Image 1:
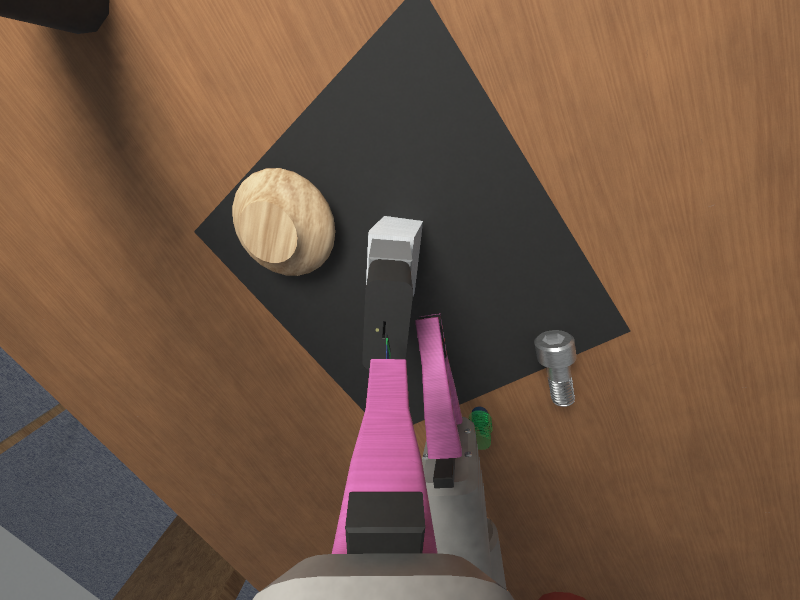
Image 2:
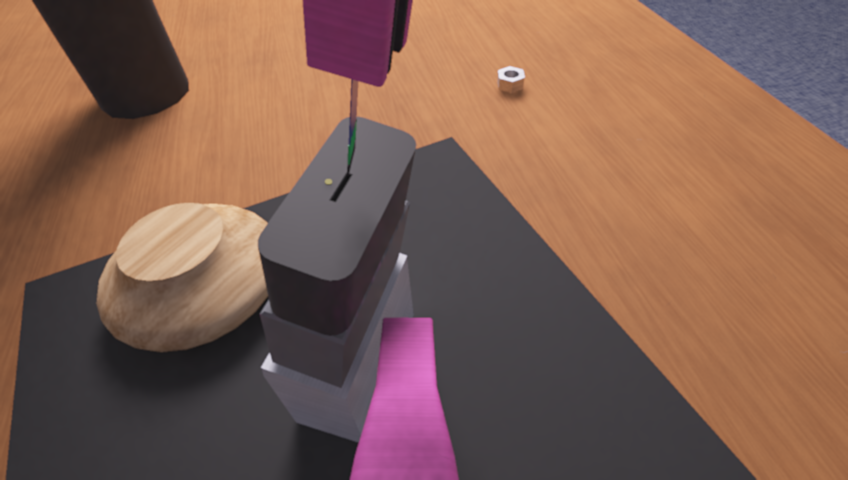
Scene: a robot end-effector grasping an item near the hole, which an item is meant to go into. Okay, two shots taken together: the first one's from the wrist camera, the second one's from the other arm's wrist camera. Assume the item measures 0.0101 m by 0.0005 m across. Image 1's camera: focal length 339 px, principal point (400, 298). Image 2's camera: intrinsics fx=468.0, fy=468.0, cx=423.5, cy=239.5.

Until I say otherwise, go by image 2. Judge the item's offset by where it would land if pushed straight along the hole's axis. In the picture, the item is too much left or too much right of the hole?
Too much right

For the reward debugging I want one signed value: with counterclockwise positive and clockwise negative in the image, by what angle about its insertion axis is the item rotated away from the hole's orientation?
13°

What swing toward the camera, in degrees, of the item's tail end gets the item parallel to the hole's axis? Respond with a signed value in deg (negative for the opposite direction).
0

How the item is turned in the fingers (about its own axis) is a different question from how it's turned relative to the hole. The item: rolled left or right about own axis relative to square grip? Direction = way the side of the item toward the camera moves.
right

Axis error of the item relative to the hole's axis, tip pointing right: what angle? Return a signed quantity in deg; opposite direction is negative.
0

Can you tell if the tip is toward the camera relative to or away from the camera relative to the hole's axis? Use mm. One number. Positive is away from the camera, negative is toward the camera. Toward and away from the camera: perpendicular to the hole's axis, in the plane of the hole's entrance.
-1

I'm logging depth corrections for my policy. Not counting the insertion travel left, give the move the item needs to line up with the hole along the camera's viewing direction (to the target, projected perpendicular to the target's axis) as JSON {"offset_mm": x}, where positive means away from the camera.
{"offset_mm": 1}

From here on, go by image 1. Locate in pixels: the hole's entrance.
(384, 330)

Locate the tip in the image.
(388, 341)

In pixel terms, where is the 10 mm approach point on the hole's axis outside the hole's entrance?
(383, 340)

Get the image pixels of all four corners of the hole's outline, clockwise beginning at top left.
(383, 321), (386, 321), (384, 338), (382, 338)

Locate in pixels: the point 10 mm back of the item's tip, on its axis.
(388, 352)

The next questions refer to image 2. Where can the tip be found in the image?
(351, 162)

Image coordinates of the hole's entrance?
(341, 187)

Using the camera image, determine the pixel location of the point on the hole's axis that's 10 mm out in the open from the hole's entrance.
(342, 160)

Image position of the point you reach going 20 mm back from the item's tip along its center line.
(354, 97)

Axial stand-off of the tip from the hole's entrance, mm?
11 mm

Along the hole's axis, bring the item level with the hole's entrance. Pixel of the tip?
(349, 190)

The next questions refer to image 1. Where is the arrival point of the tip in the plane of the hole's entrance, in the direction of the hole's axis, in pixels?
(388, 330)
